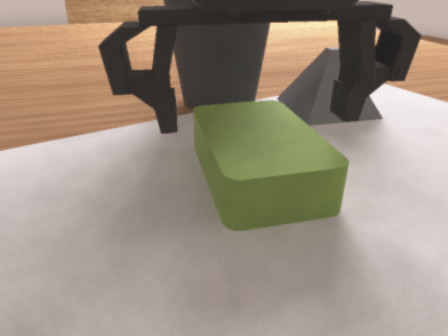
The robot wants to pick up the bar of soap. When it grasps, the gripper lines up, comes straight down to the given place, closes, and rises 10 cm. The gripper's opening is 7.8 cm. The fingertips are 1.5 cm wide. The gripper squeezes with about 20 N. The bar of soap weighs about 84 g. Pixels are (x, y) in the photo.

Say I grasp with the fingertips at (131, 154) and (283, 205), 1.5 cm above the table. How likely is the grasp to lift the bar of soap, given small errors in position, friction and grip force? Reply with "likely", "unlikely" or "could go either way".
unlikely
